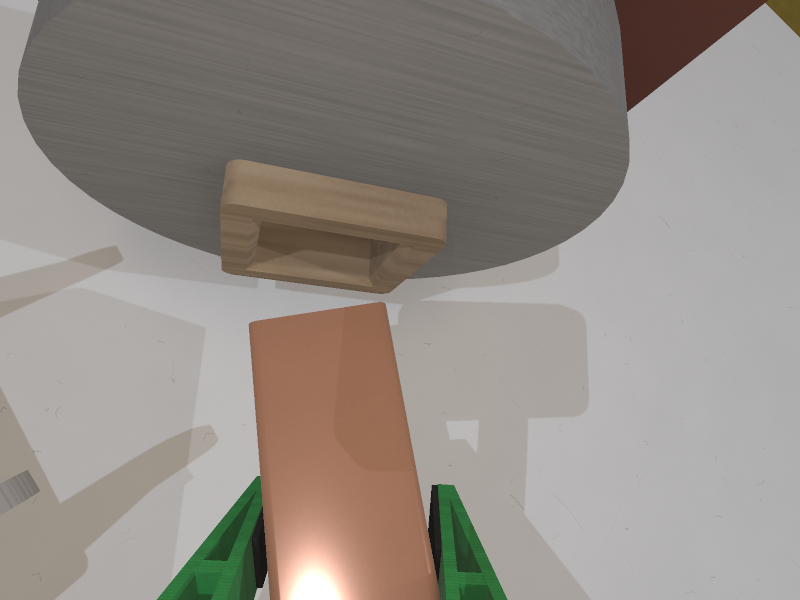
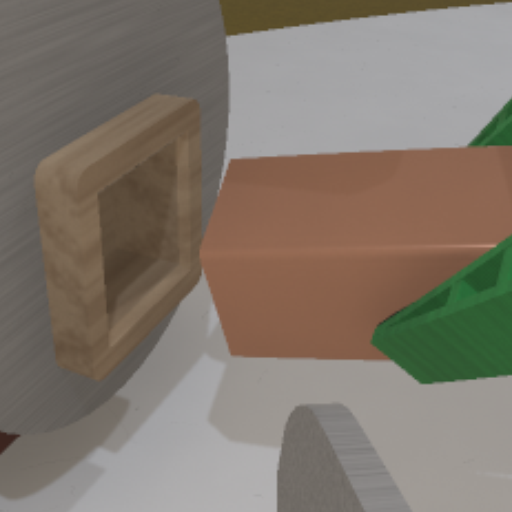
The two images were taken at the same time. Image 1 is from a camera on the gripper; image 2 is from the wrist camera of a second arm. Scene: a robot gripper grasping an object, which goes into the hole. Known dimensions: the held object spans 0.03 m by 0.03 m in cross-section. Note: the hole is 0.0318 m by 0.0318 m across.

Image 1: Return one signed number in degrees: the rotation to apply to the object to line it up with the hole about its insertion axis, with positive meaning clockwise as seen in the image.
15
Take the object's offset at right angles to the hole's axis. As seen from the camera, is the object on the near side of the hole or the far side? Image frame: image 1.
far
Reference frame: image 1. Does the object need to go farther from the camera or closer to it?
Closer to the camera, by 1.7 mm.
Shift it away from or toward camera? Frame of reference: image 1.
Toward
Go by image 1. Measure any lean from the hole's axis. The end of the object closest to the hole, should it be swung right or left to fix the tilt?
It should be swung right.
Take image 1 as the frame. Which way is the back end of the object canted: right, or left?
It's canted right.
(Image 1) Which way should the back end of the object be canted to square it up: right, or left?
It should be canted left.
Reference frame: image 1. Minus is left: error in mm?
1.8 mm
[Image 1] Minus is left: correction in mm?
-1.8 mm
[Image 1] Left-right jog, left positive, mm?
1.8 mm
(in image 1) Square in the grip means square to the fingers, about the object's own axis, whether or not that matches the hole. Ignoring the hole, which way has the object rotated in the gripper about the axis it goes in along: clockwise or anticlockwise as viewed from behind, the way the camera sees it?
clockwise
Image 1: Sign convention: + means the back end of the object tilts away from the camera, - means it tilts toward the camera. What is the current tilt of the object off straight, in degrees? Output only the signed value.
-9
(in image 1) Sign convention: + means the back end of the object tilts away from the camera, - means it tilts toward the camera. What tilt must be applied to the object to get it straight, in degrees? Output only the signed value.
+9
